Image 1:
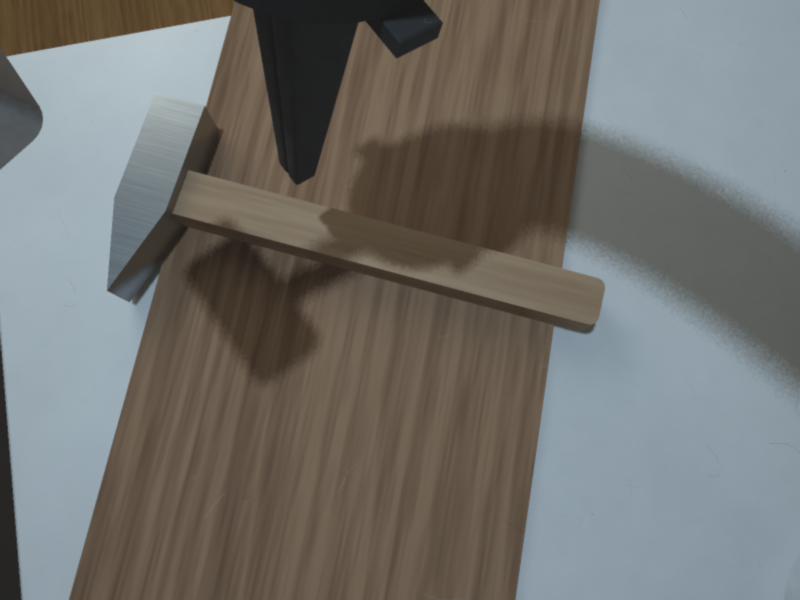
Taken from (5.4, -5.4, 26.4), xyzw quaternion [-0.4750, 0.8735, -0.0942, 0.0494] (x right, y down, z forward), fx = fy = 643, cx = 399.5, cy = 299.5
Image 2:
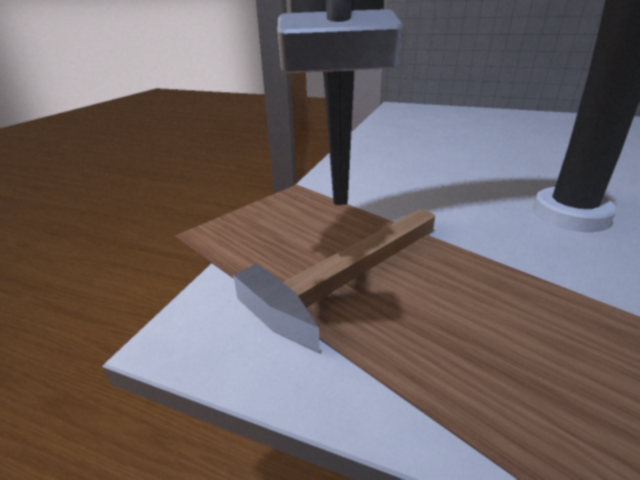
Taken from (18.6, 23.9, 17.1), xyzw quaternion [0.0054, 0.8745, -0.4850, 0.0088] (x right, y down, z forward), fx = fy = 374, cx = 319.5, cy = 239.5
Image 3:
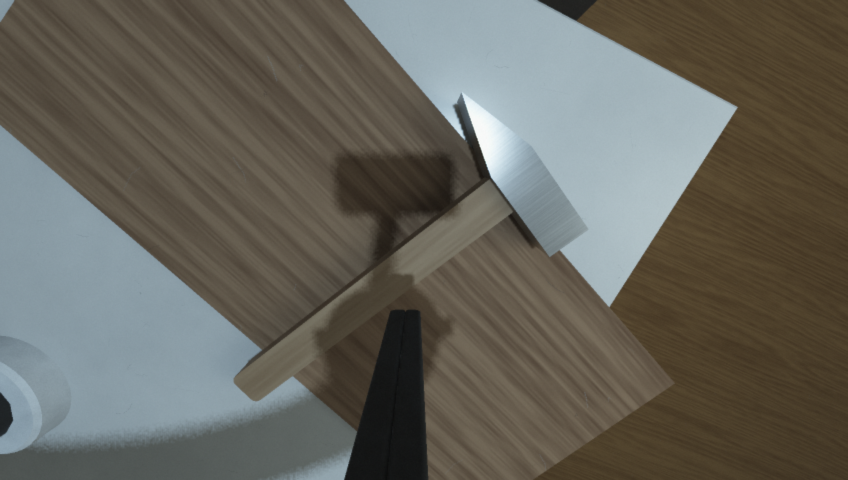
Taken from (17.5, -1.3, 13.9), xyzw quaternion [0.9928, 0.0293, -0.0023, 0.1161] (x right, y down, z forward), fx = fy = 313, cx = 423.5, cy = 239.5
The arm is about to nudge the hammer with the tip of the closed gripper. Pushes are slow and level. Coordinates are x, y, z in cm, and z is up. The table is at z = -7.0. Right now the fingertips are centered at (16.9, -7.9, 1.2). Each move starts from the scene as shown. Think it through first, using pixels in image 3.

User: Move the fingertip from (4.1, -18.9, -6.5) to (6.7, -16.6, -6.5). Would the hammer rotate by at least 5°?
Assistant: Center of mass: (500, 199)
Path: (239, 391) to (271, 367)
Looking along the push, its line passes 0.2 cm left of the center of mass.
That leaves almost no lever to turn it.
Answer: No

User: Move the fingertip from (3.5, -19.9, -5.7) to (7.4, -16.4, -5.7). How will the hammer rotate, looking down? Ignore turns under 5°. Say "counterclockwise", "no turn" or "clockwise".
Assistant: Center of mass: (500, 199)
Path: (226, 409) to (276, 371)
Looking along the push, its line passes 0.1 cm right of the center of mass.
That leaves almost no lever to turn it.
Answer: no turn

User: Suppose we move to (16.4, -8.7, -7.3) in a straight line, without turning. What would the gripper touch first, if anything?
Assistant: Path of the gripper's tip: (405, 316) to (406, 271)
Height above the table: 8.2 cm to -0.3 cm
After 6.2 cm, a finger hits the hammer at (404, 285).
Answer: The hammer
